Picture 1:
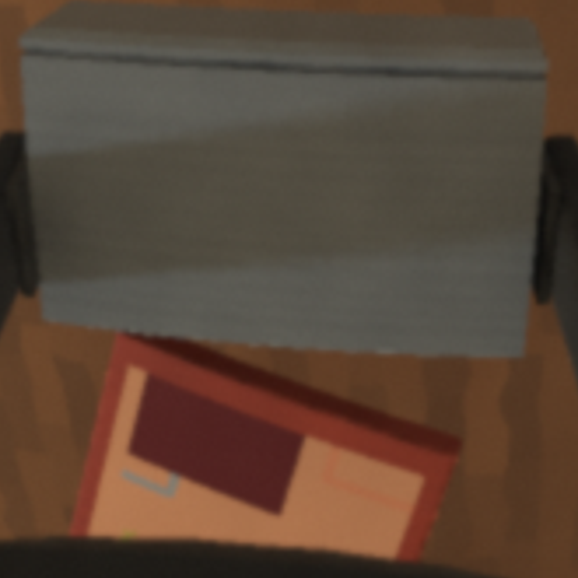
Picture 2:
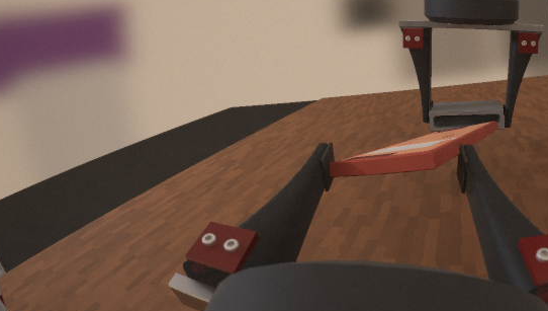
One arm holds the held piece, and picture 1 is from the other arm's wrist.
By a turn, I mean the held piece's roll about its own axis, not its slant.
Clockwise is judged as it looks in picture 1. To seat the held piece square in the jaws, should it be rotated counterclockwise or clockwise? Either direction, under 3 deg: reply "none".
Counterclockwise
